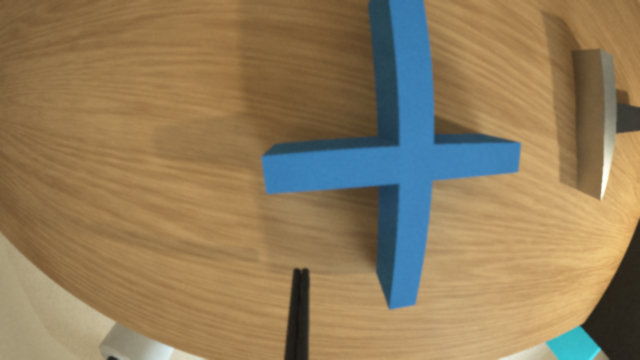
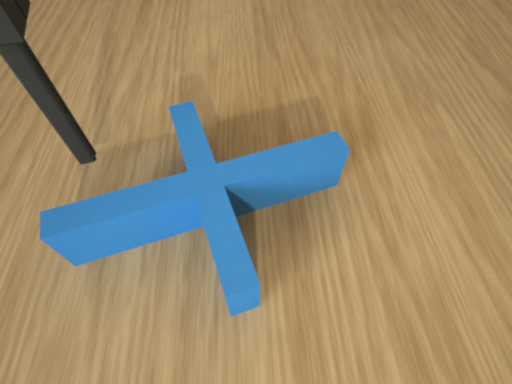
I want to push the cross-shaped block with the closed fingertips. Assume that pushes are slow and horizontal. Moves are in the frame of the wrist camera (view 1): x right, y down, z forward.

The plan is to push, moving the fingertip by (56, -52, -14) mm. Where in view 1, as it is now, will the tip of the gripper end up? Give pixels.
(416, 177)

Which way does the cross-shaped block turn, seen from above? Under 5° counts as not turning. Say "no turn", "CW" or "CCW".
CCW
